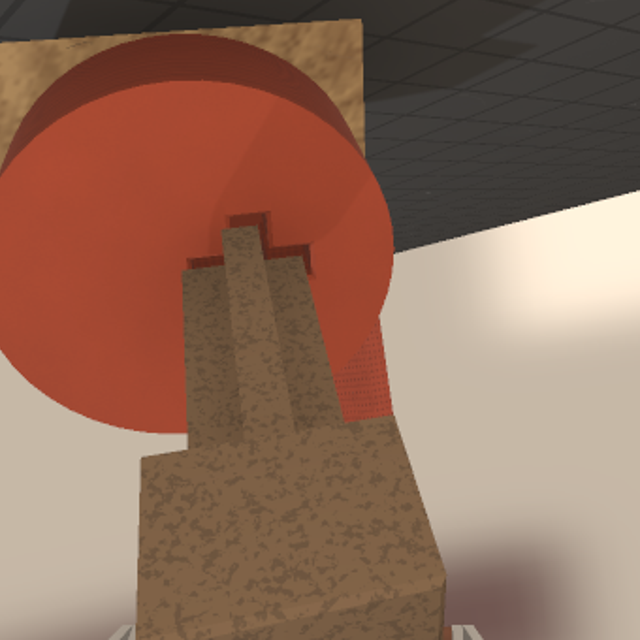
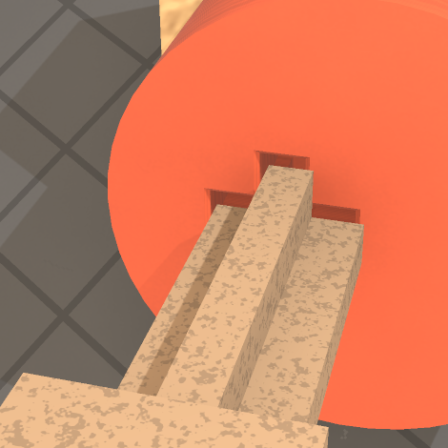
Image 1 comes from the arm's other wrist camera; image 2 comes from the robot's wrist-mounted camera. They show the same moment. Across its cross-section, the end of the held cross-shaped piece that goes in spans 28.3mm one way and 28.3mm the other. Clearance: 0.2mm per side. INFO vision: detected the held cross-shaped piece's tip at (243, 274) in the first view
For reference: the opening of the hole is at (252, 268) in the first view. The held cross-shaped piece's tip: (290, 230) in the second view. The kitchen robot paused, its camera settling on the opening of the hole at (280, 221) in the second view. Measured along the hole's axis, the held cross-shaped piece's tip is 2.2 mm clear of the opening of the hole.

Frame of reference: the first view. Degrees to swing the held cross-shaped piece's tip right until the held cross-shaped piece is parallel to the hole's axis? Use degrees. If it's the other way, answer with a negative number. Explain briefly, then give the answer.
Tip at (243, 274)
50 mm back along its center line: (264, 420)
If it were straight, that would be at (265, 409)
The difference has a component of 2.4 px left
At about 5.34 px/mm, that's 2.4 / 5.34 = 0.4 mm
Its rear end leans asin(0.4 / 50) = 0° that way
Final answer: 0
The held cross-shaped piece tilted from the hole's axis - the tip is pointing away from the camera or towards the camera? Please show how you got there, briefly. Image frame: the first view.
If it were straight, the held cross-shaped piece would be seen about 31° from end-on
It's seen about 35° from end-on
Its rear end leans 35 - 31 = 4° away from the camera, so its tip points towards the camera
Final answer: towards
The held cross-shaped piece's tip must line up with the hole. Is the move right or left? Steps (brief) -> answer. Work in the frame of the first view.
Tip at (243, 274), hole at (252, 268)
Gap along the axis ≈ 2.2 mm
Pushed straight in, it lands at (242, 269)
Its miss has a component of 10.0 px left
Scale that way ≈ 4.17 px/mm
Offset = 10.0 / 4.17 = 2.4 mm
Final answer: right
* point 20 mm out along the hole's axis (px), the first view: (261, 314)
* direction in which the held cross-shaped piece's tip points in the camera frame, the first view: [-0.24, -0.48, 0.85]
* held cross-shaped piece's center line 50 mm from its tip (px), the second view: (221, 400)
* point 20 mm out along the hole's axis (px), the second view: (255, 284)
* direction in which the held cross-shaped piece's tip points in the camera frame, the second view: [0.24, -0.40, 0.89]
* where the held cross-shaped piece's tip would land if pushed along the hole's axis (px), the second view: (292, 223)
